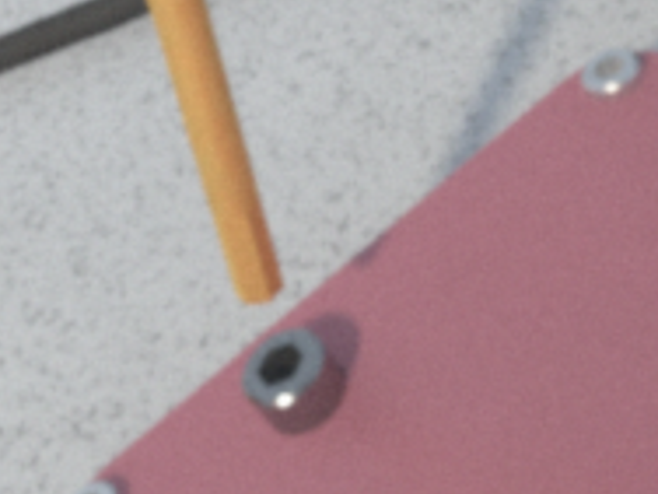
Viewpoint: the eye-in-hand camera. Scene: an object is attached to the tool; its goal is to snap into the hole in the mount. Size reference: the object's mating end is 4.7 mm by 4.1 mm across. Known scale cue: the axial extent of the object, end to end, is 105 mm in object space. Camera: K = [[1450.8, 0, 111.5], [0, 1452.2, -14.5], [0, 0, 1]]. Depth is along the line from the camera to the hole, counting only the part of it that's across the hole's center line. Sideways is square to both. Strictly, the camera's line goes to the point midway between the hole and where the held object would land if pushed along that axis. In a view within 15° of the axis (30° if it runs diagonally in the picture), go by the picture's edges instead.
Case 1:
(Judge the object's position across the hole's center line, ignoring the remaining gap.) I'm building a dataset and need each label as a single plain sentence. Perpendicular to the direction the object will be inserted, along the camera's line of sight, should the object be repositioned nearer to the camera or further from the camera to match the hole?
It should be repositioned nearer to the camera.

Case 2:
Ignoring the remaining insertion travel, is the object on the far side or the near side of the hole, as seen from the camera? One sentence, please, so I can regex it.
It is on the far side.

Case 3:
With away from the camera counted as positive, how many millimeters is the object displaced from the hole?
1.5 mm

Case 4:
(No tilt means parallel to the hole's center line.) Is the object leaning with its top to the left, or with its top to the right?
Top to the right

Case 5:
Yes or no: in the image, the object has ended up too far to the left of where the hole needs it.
No

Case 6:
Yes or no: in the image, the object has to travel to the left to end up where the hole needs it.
Yes
